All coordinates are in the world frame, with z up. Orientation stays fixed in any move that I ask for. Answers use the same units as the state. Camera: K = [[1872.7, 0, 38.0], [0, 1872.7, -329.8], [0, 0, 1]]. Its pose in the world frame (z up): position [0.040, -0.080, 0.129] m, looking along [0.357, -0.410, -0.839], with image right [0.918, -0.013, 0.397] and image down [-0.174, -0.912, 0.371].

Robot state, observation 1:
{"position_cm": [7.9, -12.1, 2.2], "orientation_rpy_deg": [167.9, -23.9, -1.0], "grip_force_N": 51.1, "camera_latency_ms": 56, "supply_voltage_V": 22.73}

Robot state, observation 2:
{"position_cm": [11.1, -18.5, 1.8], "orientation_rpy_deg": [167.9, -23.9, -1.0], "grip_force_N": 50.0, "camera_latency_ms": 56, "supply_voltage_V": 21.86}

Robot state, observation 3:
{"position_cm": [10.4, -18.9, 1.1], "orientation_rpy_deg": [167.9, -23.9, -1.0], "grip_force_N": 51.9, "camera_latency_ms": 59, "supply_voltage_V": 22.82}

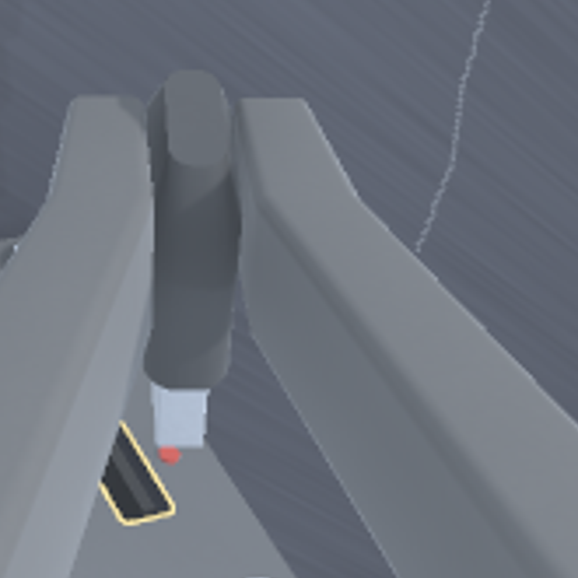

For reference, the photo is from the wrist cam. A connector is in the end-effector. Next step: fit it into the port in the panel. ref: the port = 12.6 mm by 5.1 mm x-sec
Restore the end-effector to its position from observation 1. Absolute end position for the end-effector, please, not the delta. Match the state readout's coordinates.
[7.9, -12.1, 2.2]

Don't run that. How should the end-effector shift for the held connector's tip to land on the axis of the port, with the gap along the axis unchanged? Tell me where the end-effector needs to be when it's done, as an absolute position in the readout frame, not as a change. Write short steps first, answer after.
Now at [10.4, -18.9, 1.1]
Move by [-0.5, 0.1, 0.0]
x: 10.4 - 0.5 = 9.9
y: -18.9 + 0.1 = -18.8
z: 1.1 + 0.0 = 1.1
Answer: [9.9, -18.8, 1.1]
